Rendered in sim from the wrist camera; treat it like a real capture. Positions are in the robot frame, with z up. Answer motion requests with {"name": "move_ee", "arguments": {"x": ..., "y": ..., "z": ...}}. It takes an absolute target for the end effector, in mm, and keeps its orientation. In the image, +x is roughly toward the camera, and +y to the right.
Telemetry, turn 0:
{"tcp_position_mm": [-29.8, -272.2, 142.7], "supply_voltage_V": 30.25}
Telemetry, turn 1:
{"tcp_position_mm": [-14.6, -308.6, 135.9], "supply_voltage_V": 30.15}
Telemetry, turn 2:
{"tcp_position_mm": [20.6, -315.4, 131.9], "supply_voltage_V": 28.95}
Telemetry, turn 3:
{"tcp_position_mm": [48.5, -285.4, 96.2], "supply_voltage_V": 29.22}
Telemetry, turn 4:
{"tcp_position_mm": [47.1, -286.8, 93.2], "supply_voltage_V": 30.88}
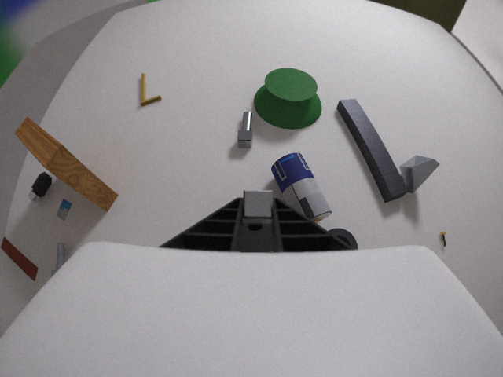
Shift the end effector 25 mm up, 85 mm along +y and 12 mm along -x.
{"name": "move_ee", "arguments": {"x": 35.1, "y": -201.8, "z": 118.2}}
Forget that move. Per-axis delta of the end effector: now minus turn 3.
[-1.4, -1.4, -3.0]
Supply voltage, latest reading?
30.88 V
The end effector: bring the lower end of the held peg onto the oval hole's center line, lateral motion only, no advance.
{"name": "move_ee", "arguments": {"x": 46.9, "y": -286.8, "z": 93.2}}
